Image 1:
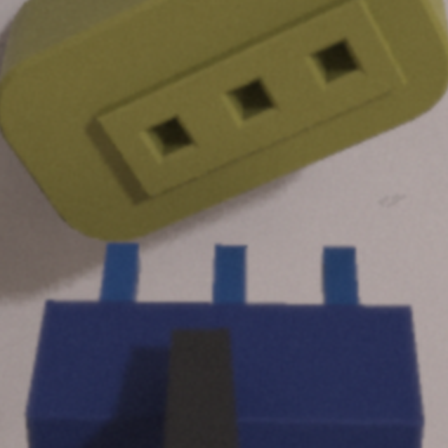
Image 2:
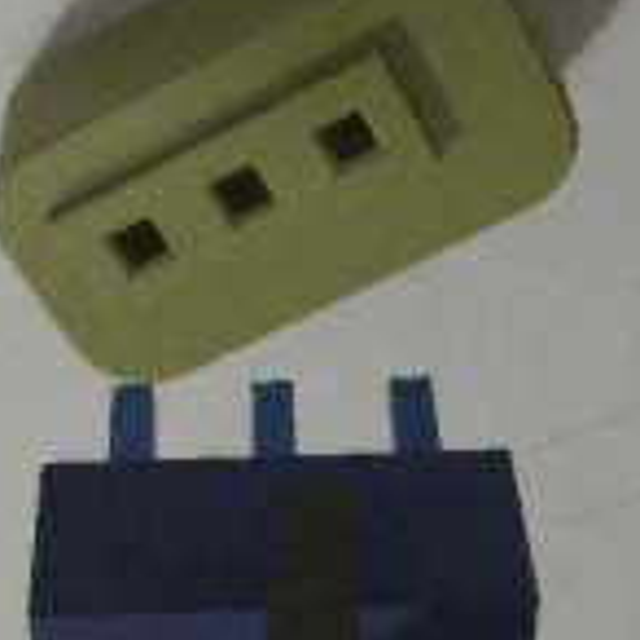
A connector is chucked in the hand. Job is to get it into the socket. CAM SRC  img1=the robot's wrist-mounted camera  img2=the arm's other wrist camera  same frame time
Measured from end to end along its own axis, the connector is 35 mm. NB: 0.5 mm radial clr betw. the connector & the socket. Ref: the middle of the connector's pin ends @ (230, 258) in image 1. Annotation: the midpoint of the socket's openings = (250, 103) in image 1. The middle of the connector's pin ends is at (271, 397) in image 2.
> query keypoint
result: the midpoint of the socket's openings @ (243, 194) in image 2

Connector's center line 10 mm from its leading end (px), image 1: (228, 311)
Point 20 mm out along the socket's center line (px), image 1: (249, 189)
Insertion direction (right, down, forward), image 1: [0.03, -0.62, 0.79]
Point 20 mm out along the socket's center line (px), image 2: (245, 300)
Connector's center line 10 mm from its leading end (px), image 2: (275, 467)
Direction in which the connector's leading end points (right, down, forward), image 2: [-0.04, -0.60, 0.80]
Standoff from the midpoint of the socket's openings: 34.9 mm
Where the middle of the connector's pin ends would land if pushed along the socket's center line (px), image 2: (265, 201)
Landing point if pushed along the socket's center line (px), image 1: (233, 98)
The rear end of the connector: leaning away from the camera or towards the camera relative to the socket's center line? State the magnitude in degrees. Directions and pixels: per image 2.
Away, 1°
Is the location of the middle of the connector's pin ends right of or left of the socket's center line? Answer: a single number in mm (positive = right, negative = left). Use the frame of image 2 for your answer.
+2.1
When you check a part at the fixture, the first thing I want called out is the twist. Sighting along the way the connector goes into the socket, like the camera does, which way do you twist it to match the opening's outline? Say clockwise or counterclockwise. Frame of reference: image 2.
counterclockwise
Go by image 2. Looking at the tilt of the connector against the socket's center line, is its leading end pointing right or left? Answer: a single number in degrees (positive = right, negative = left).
0
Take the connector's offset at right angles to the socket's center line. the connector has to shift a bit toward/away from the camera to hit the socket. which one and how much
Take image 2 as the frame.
toward, 0.8 mm
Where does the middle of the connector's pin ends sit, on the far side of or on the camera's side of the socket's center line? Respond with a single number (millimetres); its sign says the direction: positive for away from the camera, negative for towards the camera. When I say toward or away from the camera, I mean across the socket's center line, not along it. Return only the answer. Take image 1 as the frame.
-0.8
